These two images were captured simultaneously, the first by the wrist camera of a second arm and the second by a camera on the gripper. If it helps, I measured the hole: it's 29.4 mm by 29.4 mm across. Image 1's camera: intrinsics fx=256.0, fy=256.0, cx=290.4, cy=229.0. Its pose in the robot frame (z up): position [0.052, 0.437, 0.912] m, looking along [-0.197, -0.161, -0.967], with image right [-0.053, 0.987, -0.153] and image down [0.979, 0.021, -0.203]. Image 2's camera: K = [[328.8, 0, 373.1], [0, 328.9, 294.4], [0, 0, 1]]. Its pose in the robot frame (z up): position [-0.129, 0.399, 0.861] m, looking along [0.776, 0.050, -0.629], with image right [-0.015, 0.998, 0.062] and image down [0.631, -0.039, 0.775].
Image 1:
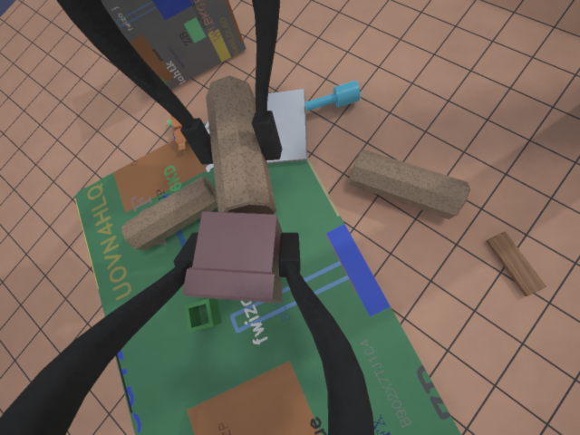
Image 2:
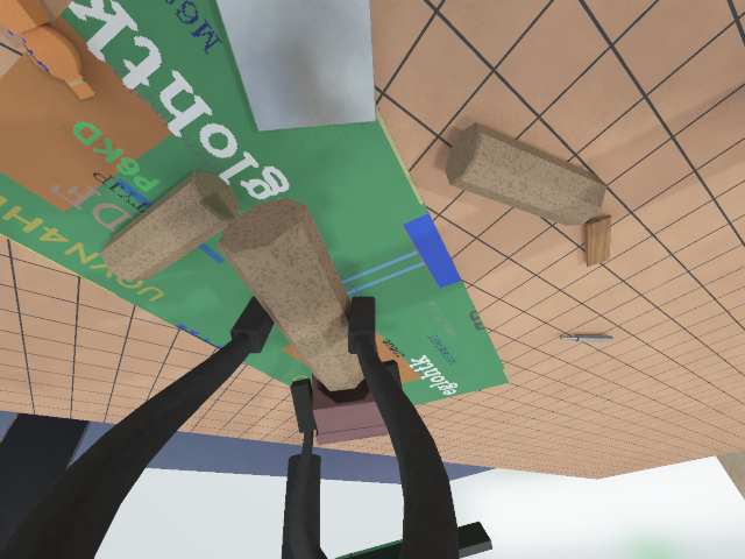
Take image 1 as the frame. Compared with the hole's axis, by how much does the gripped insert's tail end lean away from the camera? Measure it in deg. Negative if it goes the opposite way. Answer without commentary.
5.2
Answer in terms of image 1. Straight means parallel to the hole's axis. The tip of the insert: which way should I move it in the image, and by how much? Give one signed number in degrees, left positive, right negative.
14.1°
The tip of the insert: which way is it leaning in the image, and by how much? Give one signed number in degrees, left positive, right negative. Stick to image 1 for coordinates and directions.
-14.1°
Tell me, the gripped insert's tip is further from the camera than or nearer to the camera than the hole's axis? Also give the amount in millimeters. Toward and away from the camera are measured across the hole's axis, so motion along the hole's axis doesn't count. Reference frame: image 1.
further, 2.0 mm
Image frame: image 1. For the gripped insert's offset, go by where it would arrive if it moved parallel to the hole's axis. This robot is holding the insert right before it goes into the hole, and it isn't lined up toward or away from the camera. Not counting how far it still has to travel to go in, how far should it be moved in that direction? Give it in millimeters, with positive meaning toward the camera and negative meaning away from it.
+2.0 mm
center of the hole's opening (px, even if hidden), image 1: (247, 224)
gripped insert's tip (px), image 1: (248, 216)
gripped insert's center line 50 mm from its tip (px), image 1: (237, 140)
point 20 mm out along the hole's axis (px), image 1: (251, 189)
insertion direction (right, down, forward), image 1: [-0.07, 0.96, -0.29]
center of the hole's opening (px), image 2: (347, 373)
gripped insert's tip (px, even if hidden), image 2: (345, 364)
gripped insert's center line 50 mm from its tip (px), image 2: (305, 297)
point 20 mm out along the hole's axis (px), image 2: (344, 350)
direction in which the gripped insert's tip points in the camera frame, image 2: [0.25, 0.67, 0.70]
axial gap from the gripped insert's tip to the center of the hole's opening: 5.3 mm
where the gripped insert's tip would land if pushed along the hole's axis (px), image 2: (345, 370)
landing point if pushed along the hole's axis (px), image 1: (247, 225)
